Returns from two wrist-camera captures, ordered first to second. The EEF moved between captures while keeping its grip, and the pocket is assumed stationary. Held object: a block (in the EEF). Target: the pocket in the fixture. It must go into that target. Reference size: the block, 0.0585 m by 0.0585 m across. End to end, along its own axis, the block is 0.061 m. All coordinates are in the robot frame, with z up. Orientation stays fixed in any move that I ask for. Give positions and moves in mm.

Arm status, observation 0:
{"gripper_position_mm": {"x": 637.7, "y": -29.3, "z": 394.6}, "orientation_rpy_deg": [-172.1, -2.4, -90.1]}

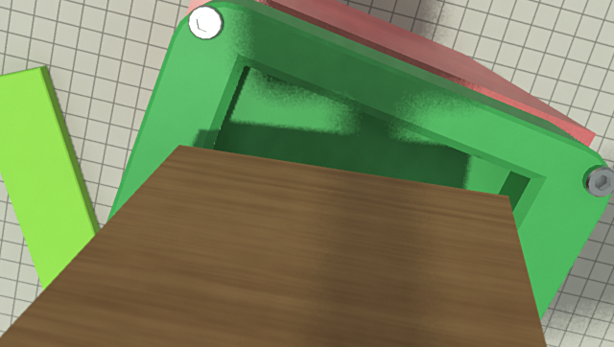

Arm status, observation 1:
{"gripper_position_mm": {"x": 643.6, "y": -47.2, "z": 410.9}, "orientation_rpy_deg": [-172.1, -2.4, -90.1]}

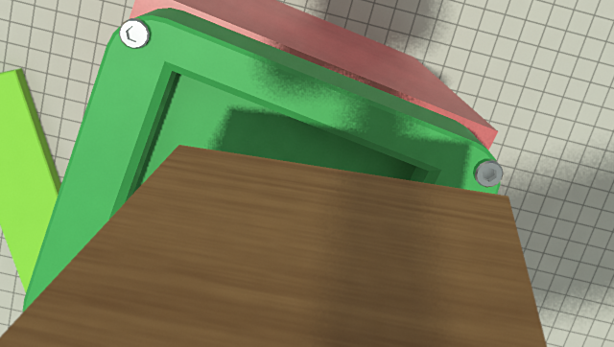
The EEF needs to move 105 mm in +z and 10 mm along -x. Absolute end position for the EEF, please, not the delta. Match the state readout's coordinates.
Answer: {"x": 633.6, "y": -47.2, "z": 515.9}
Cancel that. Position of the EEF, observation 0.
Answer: {"x": 637.7, "y": -29.3, "z": 394.6}
